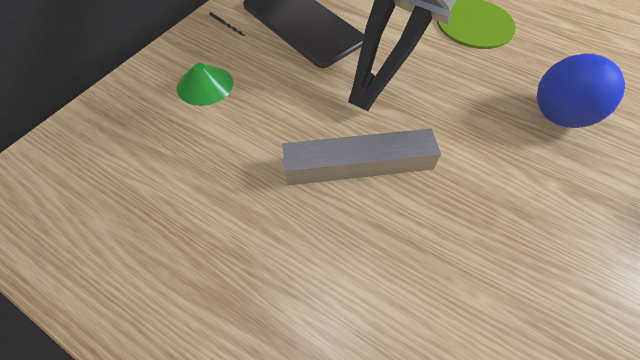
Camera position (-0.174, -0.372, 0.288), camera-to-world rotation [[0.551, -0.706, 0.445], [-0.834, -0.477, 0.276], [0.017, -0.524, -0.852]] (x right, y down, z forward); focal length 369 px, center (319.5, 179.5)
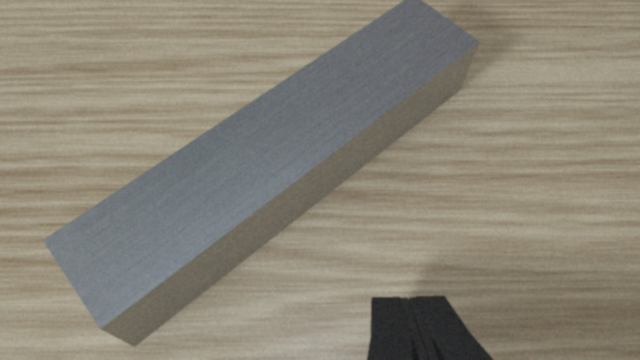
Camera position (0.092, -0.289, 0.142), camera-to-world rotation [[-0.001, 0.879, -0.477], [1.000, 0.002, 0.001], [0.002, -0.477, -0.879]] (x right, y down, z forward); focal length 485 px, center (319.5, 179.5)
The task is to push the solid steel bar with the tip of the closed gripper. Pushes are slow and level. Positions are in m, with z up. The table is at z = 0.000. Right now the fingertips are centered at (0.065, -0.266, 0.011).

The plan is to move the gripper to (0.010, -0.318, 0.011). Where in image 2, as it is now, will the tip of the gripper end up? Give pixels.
(228, 149)

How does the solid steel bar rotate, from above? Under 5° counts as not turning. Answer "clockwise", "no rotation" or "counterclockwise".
clockwise
